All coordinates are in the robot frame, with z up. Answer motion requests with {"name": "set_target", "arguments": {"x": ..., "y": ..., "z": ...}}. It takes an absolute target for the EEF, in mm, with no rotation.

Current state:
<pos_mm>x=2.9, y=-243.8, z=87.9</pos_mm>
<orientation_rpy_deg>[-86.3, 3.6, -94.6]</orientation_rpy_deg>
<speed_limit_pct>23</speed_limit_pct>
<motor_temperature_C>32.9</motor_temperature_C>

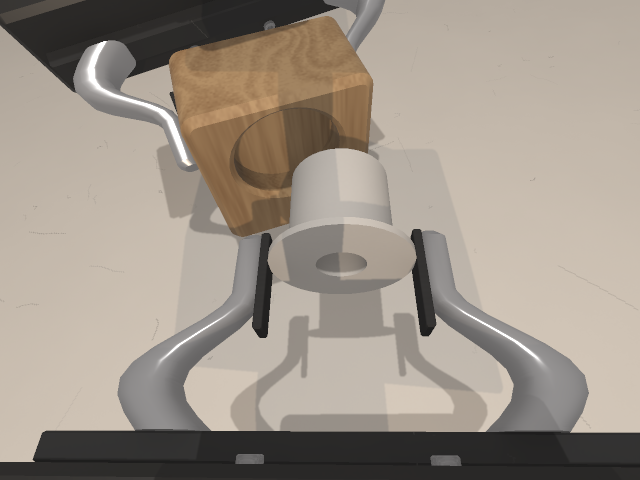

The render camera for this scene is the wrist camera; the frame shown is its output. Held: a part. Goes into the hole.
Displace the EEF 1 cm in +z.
{"name": "set_target", "arguments": {"x": 2.9, "y": -243.8, "z": 97.9}}
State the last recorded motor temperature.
32.9 C
